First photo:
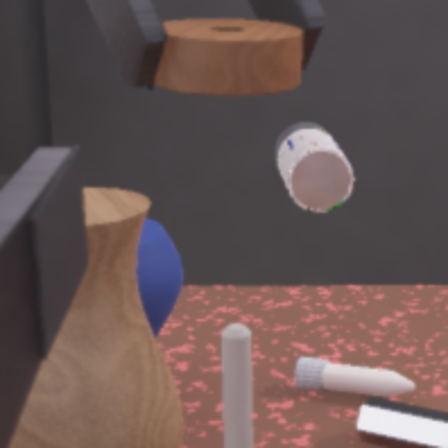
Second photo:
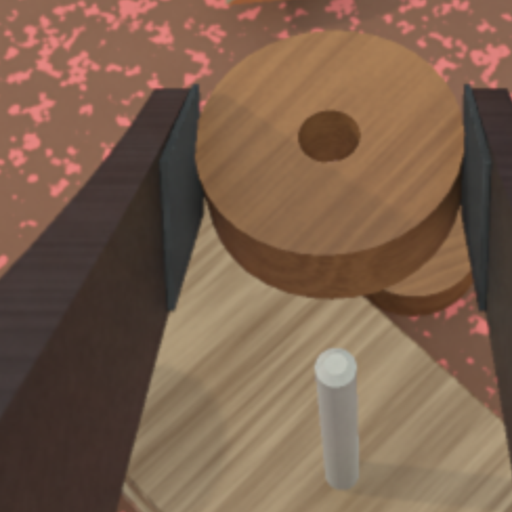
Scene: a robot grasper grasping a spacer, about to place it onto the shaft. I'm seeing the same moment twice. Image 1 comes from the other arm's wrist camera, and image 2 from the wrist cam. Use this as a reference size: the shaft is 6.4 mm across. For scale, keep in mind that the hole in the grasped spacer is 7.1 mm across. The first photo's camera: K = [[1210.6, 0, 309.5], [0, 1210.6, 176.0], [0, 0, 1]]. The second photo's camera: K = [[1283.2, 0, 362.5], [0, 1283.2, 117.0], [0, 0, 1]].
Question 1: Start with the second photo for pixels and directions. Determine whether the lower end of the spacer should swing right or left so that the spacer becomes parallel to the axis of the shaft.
Left
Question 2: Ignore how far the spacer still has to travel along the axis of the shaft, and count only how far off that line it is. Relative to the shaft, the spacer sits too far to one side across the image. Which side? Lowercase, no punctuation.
right
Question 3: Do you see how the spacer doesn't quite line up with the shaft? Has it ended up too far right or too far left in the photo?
It's ended up too far right.
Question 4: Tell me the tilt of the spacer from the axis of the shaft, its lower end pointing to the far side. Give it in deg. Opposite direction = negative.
-1.4
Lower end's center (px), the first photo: [226, 81]
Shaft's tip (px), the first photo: [236, 326]
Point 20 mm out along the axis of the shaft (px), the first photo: [234, 237]
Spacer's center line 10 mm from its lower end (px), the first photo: [227, 32]
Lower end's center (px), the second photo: [334, 185]
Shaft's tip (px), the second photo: [335, 363]
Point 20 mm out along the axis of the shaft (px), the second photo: [332, 308]
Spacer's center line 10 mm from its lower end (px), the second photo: [329, 139]
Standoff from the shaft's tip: 53.6 mm
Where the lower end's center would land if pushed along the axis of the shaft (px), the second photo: [343, 362]
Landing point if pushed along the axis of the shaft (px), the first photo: [231, 327]
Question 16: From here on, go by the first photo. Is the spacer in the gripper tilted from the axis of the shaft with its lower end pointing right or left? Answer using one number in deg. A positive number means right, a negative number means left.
-2.3
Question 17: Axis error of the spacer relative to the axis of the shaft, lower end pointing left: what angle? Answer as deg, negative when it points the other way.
2.3
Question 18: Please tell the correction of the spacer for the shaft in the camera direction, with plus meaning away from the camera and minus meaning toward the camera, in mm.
+0.7 mm
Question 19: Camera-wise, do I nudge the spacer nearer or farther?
farther
